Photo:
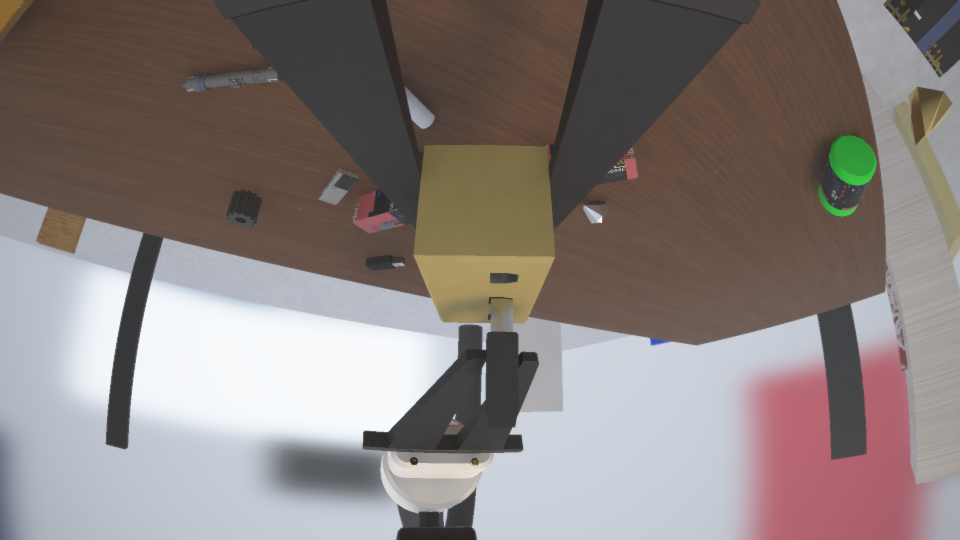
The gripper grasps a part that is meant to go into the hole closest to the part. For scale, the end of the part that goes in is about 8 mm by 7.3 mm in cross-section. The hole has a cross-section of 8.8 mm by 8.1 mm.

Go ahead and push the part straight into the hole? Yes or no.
Yes. It's lined up and straight, so push it straight in.
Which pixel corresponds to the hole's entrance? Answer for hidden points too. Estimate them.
(500, 300)
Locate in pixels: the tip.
(501, 301)
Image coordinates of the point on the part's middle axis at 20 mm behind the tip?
(501, 360)
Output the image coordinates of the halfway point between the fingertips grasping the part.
(504, 355)
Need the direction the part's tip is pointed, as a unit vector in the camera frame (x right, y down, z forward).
[0.01, -0.93, 0.36]
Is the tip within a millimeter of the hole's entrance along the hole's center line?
yes
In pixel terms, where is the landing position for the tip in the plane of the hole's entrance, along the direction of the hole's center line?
(501, 300)
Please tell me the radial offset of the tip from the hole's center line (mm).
0.4 mm
